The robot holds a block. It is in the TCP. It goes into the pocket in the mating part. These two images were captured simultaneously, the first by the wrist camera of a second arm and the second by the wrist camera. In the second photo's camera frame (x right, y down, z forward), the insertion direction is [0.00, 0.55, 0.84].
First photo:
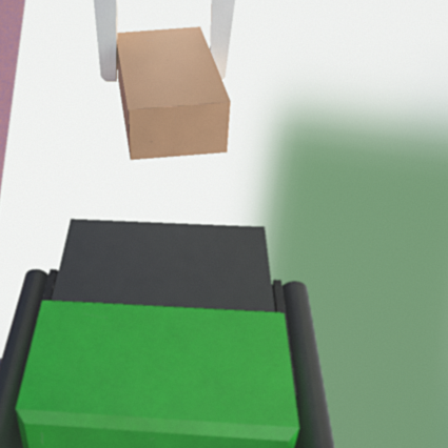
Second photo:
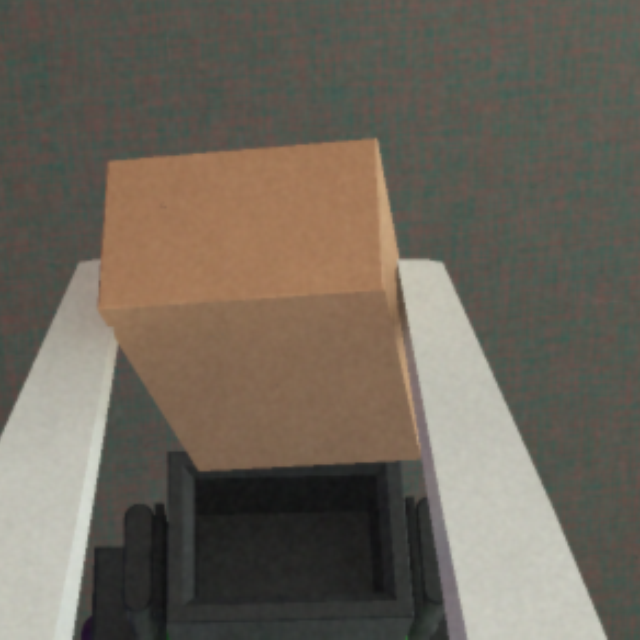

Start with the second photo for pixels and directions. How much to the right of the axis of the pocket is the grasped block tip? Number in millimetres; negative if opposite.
+2.1

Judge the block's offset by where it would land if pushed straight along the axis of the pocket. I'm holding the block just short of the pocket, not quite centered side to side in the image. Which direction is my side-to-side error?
Rightward.

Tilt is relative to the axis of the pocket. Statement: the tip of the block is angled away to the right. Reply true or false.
true

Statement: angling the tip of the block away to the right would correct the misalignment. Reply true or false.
false

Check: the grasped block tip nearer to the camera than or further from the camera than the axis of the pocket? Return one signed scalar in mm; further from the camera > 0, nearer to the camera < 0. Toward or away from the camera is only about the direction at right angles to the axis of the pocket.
+0.9
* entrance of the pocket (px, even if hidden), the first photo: [165, 270]
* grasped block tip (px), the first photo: [179, 132]
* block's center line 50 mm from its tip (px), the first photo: [161, 65]
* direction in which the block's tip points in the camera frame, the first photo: [0.07, 0.63, -0.77]
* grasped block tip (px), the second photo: [307, 401]
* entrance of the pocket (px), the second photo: [287, 531]
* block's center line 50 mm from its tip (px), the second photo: [254, 261]
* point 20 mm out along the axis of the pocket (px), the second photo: [288, 500]
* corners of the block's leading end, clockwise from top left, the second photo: [202, 347], [413, 334], [421, 460], [199, 471]
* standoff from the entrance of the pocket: 68.5 mm
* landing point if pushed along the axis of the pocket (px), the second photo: [298, 527]
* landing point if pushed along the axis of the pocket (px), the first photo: [173, 273]
